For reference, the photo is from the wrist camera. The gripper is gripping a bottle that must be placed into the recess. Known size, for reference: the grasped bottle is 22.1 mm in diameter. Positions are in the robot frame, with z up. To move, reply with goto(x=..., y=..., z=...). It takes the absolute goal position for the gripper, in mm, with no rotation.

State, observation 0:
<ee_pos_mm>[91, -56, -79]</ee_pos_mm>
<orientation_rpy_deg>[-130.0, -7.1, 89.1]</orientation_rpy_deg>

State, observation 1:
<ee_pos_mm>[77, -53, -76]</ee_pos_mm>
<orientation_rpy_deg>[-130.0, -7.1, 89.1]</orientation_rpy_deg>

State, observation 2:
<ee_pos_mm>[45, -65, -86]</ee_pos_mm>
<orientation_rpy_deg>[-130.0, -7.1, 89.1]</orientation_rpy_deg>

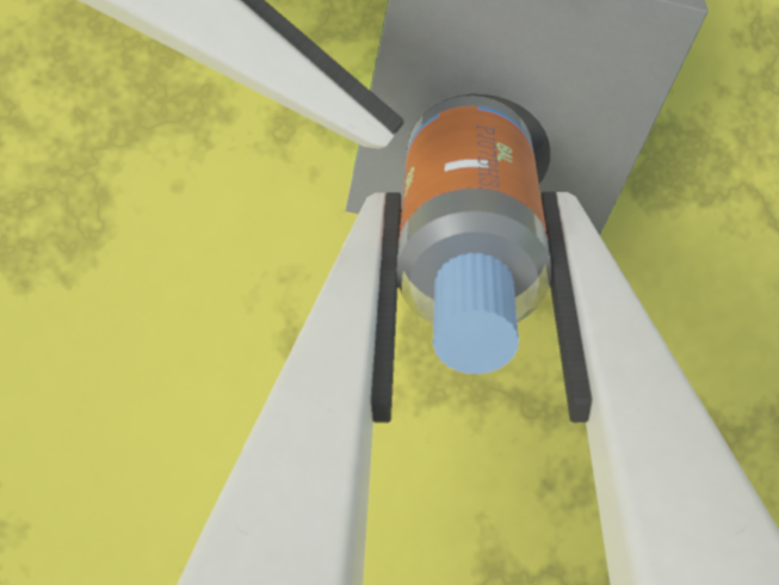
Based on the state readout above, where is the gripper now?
[45, -65, -86]
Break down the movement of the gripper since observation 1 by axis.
[-32, -12, -10]
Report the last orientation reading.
[-130.0, -7.1, 89.1]
